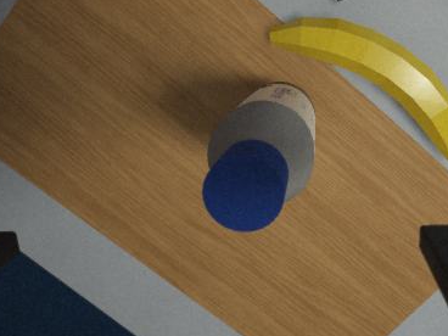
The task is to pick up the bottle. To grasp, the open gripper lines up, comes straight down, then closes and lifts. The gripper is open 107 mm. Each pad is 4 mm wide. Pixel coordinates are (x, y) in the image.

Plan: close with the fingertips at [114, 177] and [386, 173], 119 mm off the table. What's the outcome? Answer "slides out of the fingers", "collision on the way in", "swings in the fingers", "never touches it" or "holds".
holds
